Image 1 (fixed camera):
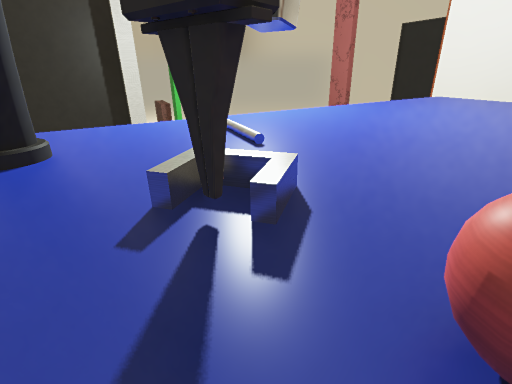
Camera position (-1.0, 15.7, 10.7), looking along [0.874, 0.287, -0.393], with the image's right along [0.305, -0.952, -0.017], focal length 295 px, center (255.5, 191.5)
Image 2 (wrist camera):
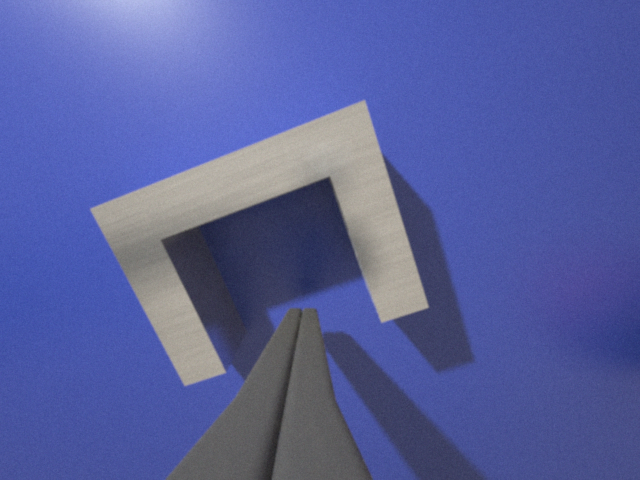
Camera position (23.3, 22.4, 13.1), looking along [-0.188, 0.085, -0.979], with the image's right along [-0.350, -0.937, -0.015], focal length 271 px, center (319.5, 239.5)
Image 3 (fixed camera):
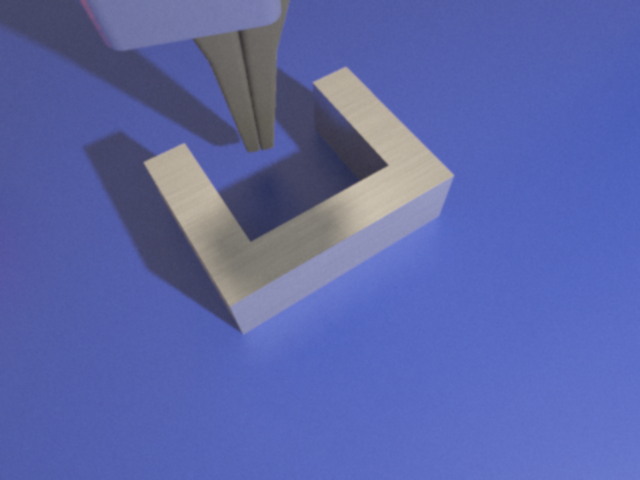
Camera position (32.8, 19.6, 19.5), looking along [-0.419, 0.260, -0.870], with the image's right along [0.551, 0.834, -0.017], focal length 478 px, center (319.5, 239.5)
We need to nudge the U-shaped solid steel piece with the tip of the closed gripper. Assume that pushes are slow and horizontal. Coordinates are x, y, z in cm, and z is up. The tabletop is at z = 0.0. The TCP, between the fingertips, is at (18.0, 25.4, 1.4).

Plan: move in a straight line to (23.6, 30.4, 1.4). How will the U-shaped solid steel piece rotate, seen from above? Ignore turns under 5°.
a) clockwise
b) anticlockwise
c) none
a
